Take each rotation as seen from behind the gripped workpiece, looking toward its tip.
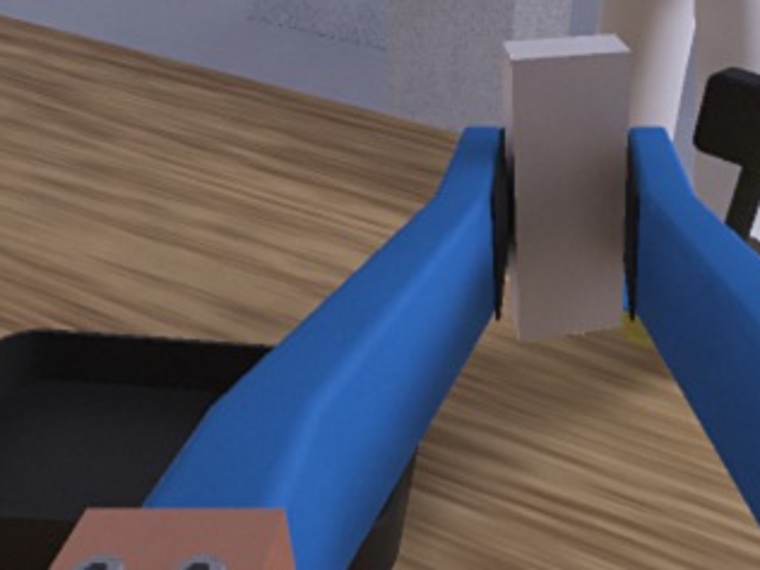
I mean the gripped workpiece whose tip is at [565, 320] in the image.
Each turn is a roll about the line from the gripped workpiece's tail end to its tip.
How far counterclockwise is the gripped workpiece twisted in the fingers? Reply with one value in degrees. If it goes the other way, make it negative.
12.9

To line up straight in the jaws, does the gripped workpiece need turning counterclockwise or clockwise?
Clockwise
